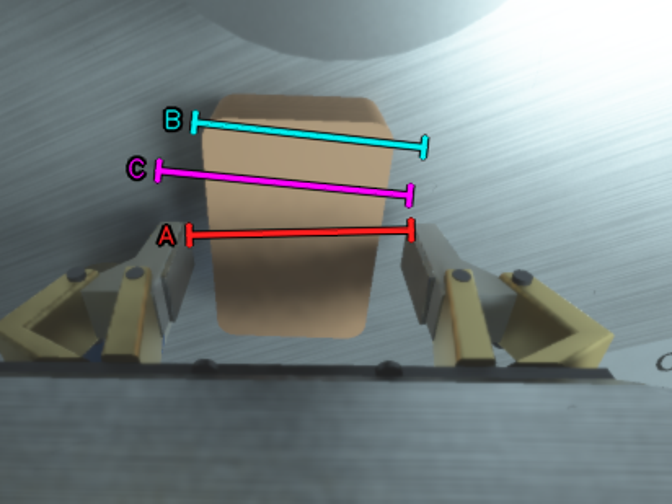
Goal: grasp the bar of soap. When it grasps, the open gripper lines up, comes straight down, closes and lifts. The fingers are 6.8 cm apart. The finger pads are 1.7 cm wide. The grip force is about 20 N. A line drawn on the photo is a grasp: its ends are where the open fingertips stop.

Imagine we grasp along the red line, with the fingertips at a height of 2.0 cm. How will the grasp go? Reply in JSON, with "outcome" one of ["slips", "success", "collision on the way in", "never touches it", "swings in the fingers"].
{"outcome": "success"}
